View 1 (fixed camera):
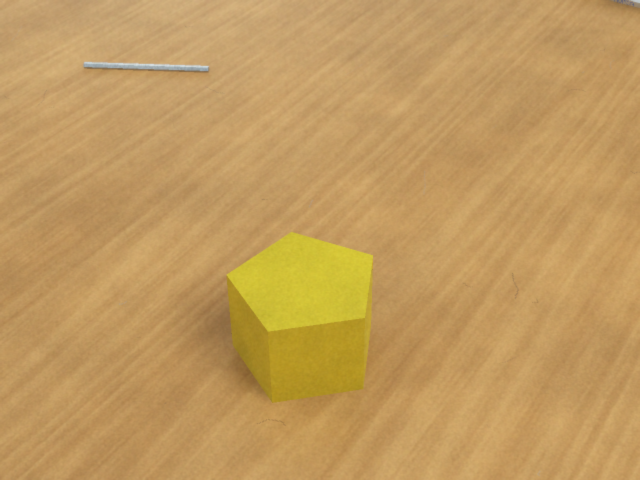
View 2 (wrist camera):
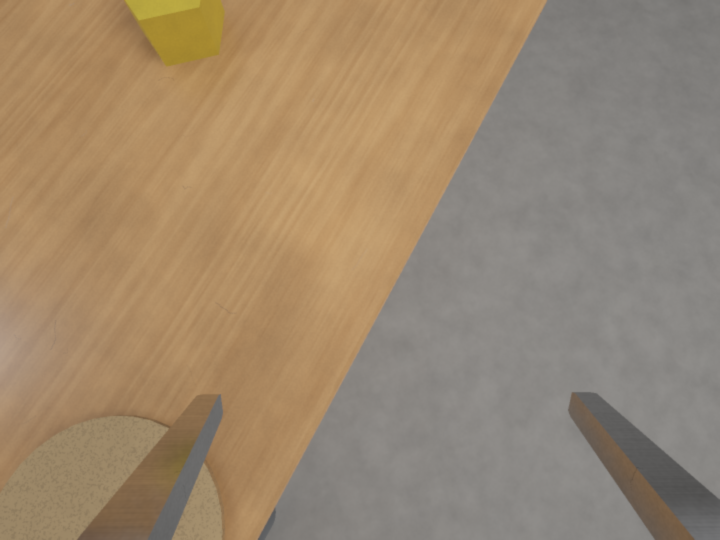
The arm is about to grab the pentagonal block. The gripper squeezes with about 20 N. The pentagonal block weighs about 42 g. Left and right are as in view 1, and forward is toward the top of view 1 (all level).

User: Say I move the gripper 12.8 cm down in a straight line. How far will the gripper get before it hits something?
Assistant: About 9.7 cm
